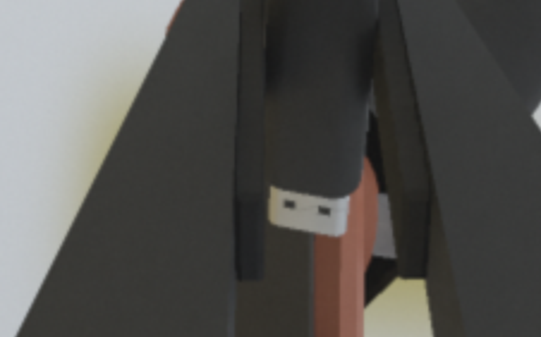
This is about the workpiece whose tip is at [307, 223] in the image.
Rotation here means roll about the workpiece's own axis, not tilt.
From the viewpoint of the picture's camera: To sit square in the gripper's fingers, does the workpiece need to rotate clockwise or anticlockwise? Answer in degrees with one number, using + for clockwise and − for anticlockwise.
-12.4
